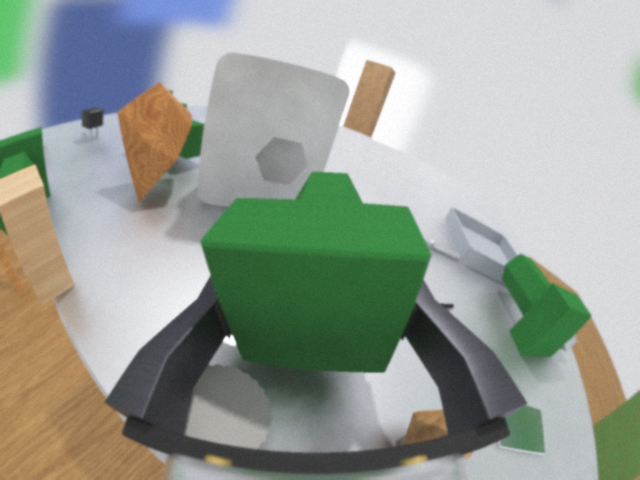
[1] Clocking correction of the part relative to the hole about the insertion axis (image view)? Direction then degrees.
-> CW 16 deg

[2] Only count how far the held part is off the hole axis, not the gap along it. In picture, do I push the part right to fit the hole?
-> No

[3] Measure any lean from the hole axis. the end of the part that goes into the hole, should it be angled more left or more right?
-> left

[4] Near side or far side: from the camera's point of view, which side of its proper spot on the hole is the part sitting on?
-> Far side

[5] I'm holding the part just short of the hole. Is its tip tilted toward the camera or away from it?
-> Away from the camera.

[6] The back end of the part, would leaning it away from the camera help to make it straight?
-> Yes
